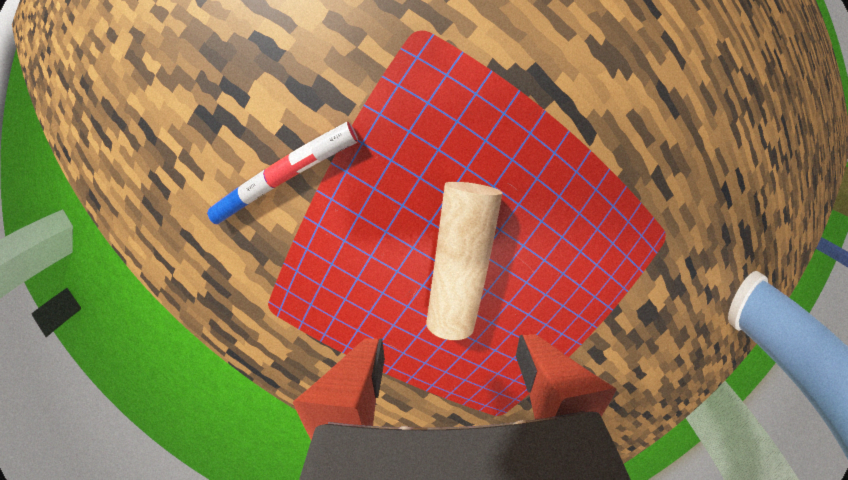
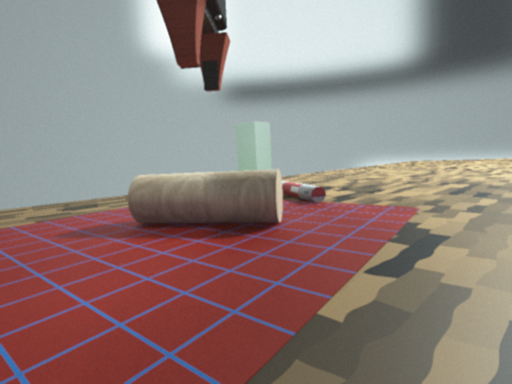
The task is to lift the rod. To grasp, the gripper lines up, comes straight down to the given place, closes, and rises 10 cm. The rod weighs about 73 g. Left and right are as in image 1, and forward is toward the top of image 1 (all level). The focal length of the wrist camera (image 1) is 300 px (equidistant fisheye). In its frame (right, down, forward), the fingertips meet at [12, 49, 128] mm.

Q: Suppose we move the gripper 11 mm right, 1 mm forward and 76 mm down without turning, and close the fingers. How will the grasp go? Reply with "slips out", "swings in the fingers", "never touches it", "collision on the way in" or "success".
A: slips out
